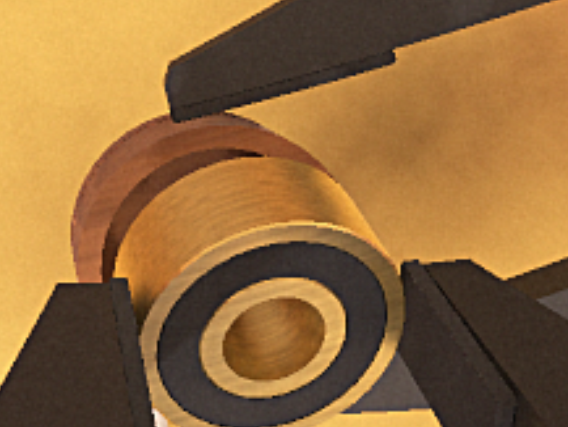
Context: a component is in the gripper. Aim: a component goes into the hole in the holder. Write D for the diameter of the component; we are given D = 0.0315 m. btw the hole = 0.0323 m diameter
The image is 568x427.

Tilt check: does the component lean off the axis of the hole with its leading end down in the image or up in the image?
Up
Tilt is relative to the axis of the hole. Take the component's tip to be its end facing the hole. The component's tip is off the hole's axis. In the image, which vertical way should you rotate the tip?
Down
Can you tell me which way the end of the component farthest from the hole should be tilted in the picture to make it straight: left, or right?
Left
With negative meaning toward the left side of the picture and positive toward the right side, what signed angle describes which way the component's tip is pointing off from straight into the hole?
-4.6°
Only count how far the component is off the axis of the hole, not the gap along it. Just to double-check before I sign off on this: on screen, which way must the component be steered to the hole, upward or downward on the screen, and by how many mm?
Downward, 3.2 mm
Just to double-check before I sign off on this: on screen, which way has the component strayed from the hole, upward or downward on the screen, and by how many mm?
Upward, 3.2 mm
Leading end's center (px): (241, 267)
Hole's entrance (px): (220, 262)
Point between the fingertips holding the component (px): (264, 312)
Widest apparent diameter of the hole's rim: 237 px
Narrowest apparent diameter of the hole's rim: 220 px
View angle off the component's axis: 36.1 degrees
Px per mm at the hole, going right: 7.3
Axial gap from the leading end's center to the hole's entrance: 17.4 mm
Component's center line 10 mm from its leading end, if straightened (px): (256, 285)
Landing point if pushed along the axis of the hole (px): (219, 240)
